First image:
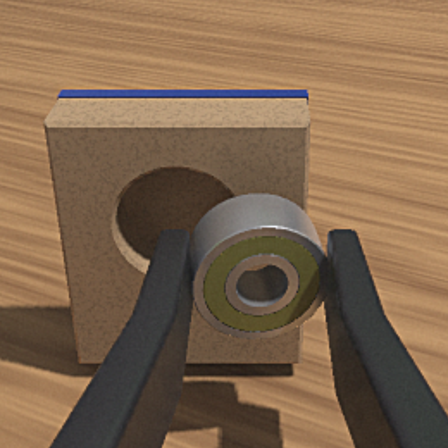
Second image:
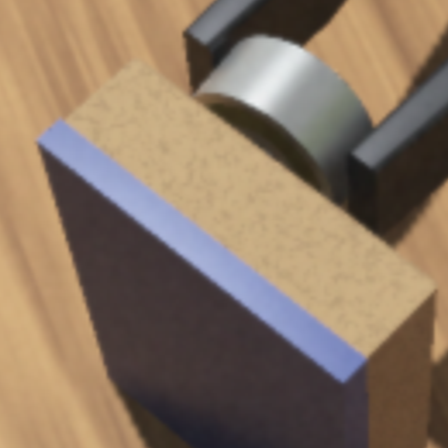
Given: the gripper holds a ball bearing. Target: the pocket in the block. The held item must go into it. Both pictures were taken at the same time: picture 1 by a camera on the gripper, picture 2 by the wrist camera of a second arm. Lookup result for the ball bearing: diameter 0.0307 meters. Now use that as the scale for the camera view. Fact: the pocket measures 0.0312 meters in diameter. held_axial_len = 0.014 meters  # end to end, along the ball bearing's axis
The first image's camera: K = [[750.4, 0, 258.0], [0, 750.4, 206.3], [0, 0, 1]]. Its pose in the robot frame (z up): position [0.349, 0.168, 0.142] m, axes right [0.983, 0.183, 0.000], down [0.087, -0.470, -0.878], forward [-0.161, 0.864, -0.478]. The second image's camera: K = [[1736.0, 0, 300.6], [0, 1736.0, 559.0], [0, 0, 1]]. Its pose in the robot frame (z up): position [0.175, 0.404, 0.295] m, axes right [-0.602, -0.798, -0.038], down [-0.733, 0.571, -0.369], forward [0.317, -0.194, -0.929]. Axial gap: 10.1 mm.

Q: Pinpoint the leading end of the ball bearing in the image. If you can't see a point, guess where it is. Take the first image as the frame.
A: (253,250)

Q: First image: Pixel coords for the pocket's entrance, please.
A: (178,227)

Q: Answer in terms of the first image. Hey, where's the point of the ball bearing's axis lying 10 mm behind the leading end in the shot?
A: (259,275)

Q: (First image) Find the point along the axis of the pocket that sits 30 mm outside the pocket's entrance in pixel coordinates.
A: (165,298)

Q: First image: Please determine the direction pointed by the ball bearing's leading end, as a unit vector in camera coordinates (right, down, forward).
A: [-0.15, -0.51, 0.85]

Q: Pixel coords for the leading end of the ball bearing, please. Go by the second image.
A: (257,163)

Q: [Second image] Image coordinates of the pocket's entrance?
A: (297,264)

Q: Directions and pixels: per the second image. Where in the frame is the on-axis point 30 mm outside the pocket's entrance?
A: (418,147)

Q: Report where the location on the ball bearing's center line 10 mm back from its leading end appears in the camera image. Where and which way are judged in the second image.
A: (290,123)

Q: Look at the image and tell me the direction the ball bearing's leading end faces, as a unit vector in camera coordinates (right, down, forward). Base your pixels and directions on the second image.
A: [-0.56, 0.76, -0.32]

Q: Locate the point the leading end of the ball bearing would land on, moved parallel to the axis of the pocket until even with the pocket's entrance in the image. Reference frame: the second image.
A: (216,202)

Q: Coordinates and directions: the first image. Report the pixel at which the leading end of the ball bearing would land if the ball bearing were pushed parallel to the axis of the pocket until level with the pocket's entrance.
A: (253,228)
